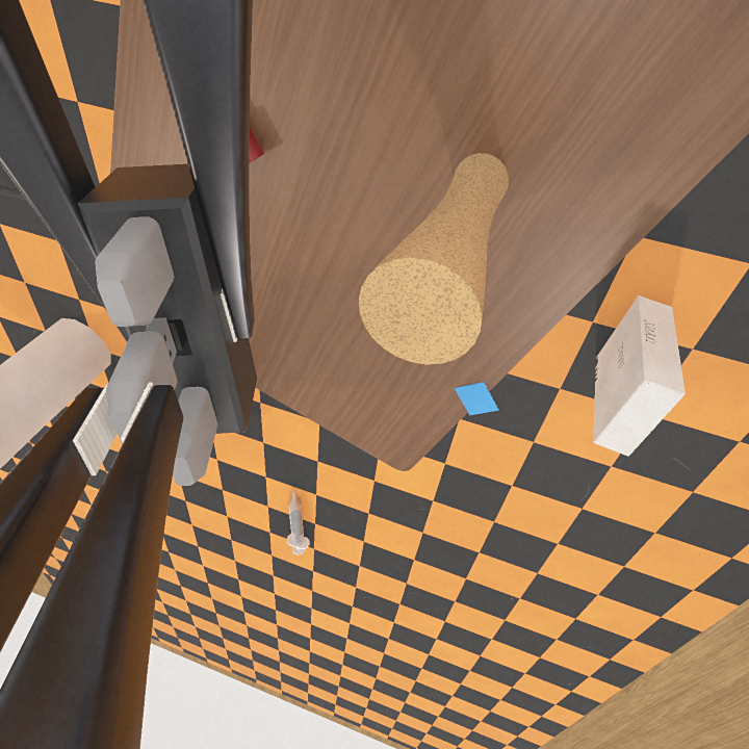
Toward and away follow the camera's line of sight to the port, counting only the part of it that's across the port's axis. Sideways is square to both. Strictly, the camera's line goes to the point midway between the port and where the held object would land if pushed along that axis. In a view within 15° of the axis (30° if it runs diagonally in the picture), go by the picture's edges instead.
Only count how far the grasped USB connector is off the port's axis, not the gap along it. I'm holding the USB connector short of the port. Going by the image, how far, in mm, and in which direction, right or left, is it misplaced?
4.0 mm, left

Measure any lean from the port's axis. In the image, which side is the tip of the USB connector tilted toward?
Left

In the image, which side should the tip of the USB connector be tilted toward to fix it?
Right
